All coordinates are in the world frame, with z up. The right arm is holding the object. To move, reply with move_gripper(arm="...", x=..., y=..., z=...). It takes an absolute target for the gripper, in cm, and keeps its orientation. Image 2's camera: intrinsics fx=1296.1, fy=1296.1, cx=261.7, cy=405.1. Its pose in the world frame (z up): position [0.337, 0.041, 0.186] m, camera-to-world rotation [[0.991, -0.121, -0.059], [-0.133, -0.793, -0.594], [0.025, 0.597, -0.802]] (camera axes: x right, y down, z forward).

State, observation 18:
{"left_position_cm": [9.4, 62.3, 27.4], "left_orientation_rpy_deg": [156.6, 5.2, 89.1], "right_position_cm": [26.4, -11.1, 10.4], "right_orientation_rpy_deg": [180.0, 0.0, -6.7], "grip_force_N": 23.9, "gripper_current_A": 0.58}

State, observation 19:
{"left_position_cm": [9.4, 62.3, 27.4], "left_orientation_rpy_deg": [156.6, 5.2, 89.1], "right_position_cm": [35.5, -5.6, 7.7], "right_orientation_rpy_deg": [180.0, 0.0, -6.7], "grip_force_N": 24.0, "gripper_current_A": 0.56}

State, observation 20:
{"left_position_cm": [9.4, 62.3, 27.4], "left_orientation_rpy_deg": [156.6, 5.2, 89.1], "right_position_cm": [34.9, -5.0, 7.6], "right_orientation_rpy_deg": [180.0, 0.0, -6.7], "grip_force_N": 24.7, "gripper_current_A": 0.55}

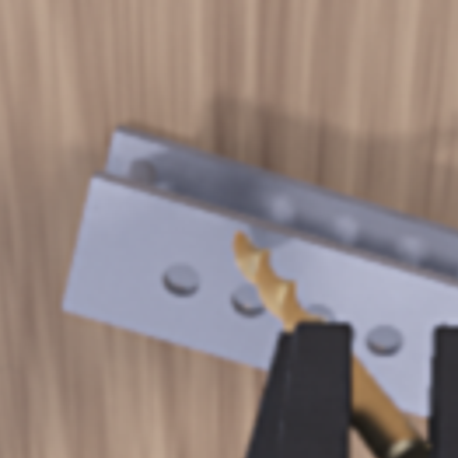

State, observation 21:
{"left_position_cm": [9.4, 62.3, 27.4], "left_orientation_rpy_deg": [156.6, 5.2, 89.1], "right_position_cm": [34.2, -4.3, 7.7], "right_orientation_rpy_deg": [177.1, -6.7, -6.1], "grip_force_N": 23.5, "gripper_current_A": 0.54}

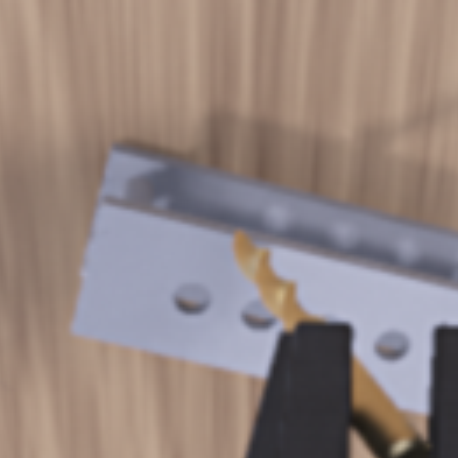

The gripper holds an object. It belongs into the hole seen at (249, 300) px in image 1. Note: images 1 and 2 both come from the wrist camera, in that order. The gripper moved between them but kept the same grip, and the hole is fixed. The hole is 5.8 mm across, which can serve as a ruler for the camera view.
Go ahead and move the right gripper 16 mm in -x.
move_gripper(arm="right", x=32.6, y=-4.3, z=7.7)
